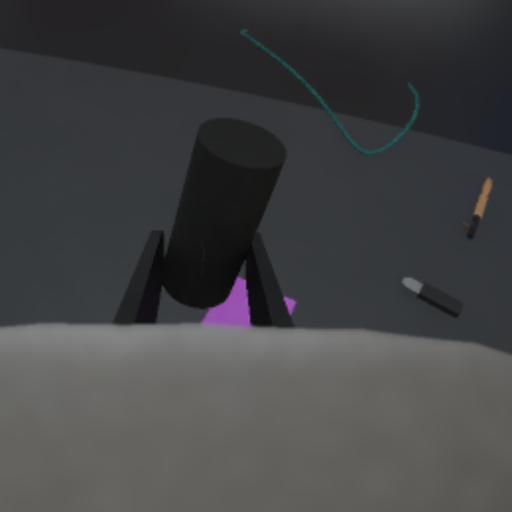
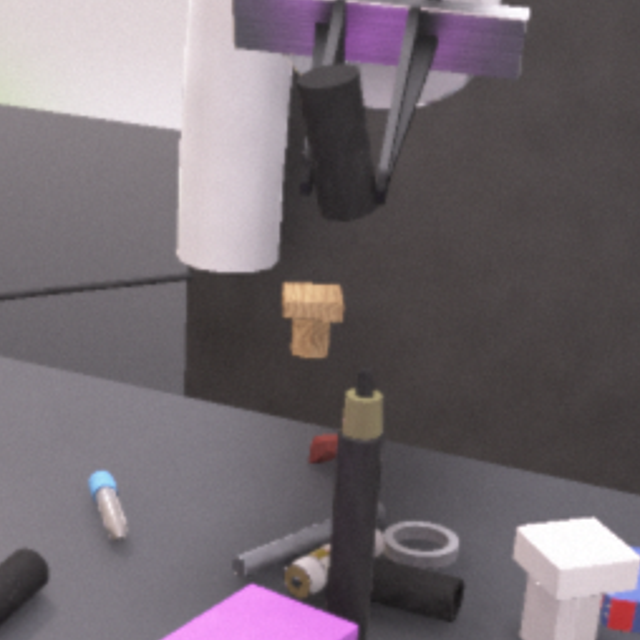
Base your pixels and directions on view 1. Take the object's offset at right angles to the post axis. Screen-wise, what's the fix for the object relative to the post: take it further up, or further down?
Take it further down on the screen.
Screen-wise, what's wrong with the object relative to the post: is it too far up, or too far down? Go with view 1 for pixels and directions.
It's too far up on the screen.
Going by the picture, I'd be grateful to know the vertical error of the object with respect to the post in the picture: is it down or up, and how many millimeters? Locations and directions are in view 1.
Up, 32.3 mm
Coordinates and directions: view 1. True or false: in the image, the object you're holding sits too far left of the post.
False
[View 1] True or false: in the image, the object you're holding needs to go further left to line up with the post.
True
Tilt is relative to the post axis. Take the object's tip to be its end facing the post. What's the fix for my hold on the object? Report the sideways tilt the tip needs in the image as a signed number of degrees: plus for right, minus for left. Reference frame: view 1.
11°
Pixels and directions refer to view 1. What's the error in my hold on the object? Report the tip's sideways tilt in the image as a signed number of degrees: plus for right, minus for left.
-11°
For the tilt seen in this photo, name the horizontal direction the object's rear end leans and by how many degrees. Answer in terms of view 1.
Right, 11°
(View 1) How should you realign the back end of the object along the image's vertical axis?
Tilt it down
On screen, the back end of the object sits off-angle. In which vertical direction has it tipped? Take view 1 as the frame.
Up
